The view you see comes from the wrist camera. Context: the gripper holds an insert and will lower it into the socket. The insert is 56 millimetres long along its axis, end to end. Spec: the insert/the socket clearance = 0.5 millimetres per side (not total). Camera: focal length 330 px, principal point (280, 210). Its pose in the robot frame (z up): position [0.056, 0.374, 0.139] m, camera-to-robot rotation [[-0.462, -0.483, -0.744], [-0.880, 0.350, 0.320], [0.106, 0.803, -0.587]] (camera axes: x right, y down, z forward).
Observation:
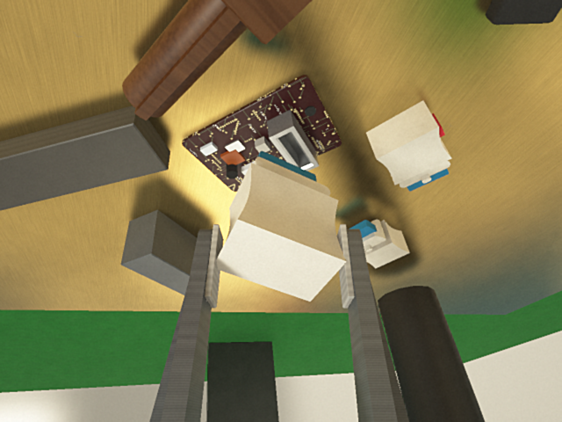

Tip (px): (285, 167)
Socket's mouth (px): (295, 152)
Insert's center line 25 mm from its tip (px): (282, 202)
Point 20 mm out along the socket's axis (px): (300, 179)
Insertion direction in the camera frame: [-0.11, -0.80, 0.59]
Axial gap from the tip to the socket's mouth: 33 mm
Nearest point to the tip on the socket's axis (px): (304, 199)
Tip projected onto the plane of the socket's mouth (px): (278, 119)

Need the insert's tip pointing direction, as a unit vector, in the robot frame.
[-0.30, -0.02, -0.95]

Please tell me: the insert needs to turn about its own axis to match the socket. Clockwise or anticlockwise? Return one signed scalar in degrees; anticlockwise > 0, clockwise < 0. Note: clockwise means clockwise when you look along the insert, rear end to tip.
-36

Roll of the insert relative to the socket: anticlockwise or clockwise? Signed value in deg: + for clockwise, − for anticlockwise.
-36

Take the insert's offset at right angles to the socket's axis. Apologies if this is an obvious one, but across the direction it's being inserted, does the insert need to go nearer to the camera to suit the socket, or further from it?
further

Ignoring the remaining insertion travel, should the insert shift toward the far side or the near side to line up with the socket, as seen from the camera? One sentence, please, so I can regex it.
It should shift toward the far side.

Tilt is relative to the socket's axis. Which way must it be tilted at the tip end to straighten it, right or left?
left

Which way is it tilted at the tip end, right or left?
right

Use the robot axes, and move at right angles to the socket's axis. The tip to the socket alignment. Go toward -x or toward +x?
-x

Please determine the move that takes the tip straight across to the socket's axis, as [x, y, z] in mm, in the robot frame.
[-25.4, 2.6, 0.0]

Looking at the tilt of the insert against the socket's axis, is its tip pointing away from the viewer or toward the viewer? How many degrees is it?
16° away

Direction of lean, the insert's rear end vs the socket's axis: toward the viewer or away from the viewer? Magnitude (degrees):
16° toward

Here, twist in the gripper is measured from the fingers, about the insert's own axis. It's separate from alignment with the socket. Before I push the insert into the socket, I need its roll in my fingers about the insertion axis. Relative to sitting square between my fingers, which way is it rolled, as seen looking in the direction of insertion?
Clockwise

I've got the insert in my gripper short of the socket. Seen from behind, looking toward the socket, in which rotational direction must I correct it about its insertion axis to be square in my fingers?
Counter-clockwise

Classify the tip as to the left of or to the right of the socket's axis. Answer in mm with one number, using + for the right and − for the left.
-6

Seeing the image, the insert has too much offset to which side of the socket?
The left

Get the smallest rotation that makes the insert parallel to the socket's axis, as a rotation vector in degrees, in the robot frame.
[1, -18, 0]
